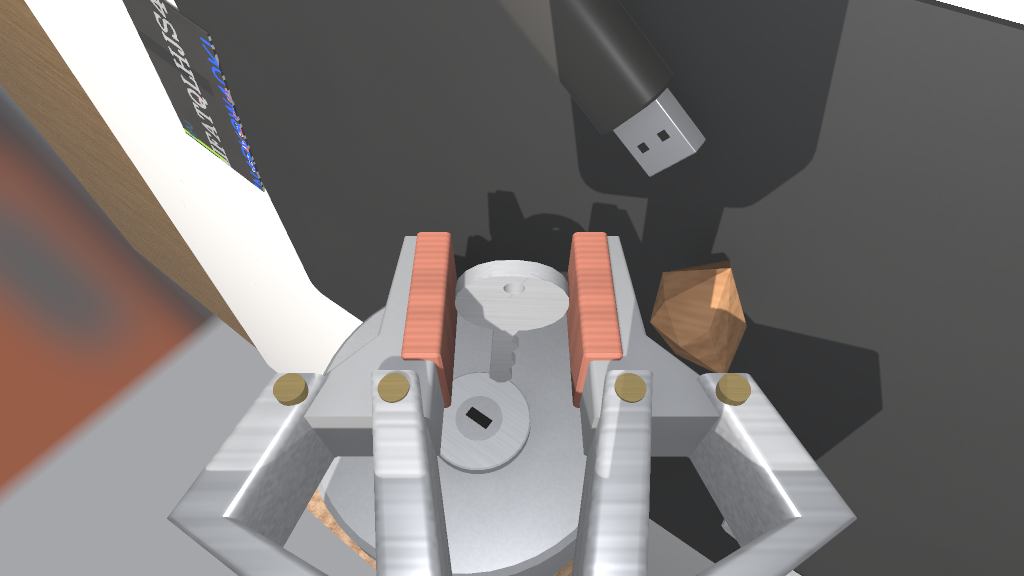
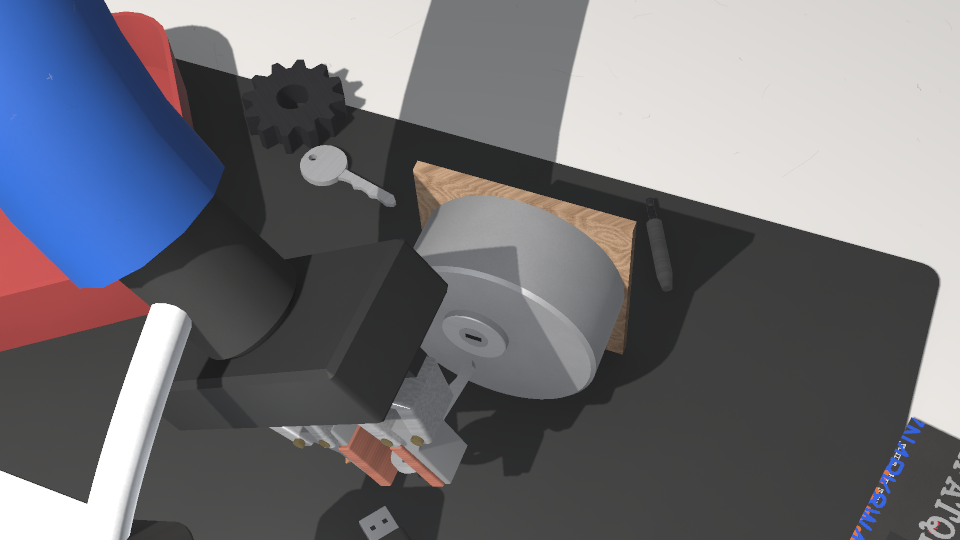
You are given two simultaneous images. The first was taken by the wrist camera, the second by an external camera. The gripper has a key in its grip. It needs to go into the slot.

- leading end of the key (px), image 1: (501, 378)
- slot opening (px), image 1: (478, 417)
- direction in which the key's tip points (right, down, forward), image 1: [-0.07, 0.51, 0.86]
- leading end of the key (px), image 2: (471, 361)
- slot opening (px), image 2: (473, 337)
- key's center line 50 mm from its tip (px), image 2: (408, 462)
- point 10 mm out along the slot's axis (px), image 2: (463, 358)
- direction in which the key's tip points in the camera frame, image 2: [0.47, -0.71, 0.52]
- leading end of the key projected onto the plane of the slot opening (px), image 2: (476, 352)
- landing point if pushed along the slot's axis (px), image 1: (501, 386)
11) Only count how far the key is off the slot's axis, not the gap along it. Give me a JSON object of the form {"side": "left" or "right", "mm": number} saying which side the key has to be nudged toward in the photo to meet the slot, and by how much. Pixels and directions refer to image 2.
{"side": "left", "mm": 3.4}
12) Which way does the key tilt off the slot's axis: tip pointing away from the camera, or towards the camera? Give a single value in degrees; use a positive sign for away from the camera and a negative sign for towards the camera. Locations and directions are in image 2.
1
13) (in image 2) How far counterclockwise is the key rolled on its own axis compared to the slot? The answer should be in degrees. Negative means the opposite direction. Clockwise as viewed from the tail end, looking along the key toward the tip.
36
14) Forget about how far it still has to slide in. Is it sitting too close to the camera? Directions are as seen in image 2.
No
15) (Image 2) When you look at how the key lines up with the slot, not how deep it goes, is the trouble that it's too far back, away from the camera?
Yes
